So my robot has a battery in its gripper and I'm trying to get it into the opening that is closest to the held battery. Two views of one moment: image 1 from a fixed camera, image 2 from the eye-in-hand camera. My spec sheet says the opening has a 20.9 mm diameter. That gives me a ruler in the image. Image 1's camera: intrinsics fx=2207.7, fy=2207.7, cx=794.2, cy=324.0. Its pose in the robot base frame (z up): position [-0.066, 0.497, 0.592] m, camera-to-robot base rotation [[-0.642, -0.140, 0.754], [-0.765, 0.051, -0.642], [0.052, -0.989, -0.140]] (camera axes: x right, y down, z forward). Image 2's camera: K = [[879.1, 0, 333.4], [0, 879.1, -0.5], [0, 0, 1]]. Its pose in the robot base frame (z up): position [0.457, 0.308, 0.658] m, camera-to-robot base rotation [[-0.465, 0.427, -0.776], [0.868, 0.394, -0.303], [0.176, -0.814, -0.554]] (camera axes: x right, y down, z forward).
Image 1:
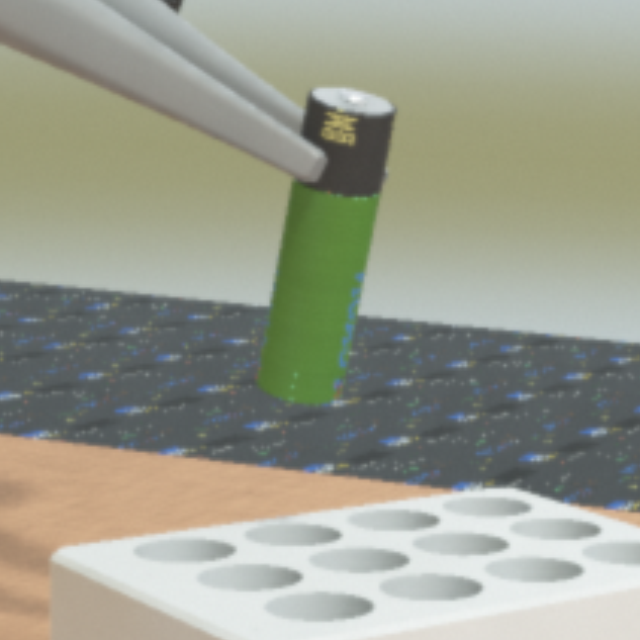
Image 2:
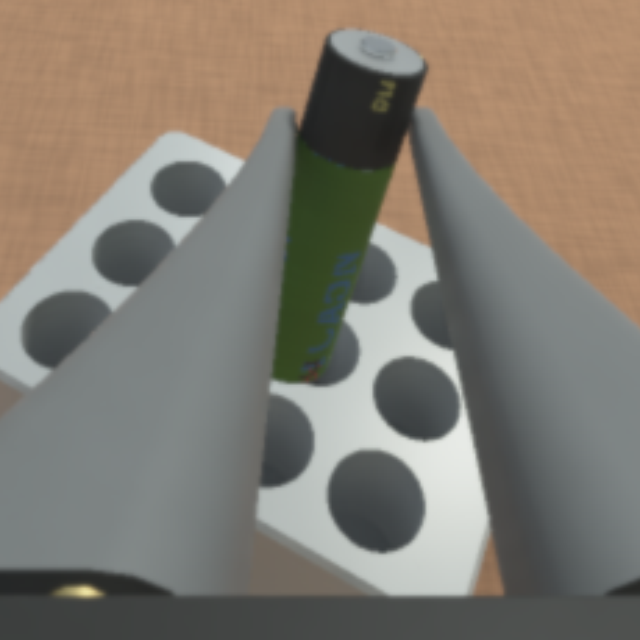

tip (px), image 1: (298,387)
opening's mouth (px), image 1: (293,534)
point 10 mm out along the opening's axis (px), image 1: (294,489)
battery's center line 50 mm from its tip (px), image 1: (340,168)
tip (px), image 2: (283,349)
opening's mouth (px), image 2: (266,438)
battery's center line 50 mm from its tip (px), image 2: (353,126)
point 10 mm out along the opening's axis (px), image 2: (273,412)
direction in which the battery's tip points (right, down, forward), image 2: [-0.26, 0.91, 0.32]
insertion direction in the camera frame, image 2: [-0.18, 0.81, 0.55]
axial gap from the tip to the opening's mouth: 32.1 mm
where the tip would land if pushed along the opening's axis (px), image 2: (261,438)
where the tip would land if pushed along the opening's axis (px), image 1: (295,533)
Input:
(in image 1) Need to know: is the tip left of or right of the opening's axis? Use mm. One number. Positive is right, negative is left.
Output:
0.5
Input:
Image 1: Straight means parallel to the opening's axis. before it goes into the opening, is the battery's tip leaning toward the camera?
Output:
no
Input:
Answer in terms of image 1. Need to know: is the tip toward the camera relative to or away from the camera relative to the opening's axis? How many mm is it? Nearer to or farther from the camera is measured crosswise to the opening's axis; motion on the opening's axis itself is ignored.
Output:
away, 1.0 mm
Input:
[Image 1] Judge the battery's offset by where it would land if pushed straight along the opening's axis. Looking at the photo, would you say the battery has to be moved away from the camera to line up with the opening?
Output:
No
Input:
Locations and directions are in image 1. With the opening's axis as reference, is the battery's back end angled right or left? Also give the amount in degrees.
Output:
right, 8.5°
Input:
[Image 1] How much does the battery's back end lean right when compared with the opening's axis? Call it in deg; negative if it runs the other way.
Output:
8.5
